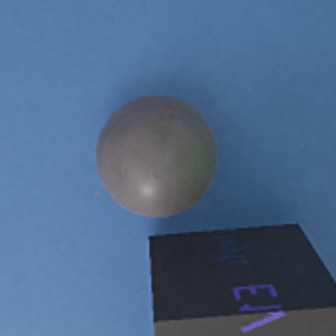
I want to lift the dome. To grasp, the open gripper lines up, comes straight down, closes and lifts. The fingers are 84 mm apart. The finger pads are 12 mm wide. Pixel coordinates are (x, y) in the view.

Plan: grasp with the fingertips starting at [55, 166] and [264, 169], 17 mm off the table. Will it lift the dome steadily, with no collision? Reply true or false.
false
